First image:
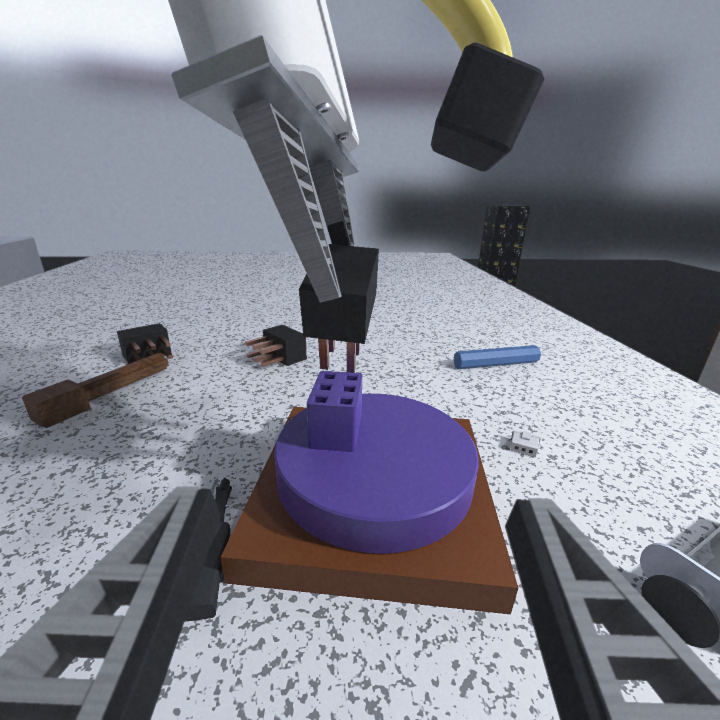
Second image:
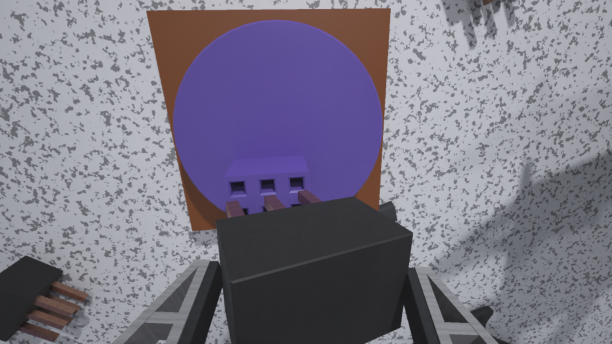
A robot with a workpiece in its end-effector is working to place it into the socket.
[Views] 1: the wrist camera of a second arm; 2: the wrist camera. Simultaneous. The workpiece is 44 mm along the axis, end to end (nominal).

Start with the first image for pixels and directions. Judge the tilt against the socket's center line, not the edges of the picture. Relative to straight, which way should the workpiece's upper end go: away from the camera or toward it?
Its upper end should go away from the camera.
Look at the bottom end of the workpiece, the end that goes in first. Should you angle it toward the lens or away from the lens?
toward
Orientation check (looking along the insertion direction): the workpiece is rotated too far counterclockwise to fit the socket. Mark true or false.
False
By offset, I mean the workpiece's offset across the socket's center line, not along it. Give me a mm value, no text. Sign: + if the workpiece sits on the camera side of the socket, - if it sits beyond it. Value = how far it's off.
1.8
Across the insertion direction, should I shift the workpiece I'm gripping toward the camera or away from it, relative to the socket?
I should shift it away from the camera.
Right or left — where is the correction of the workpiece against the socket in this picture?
Left
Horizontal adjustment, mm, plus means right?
-3.0 mm
